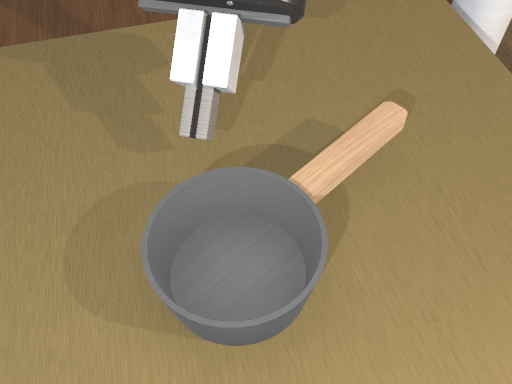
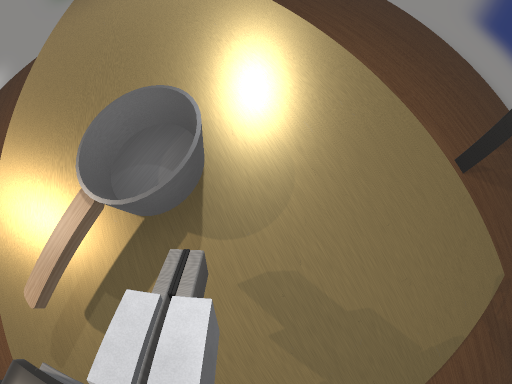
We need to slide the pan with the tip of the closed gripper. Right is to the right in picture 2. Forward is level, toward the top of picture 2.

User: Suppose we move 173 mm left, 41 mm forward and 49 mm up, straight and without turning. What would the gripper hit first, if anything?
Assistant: Nothing

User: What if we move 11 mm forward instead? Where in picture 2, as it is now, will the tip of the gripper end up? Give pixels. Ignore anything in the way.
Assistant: (190, 244)
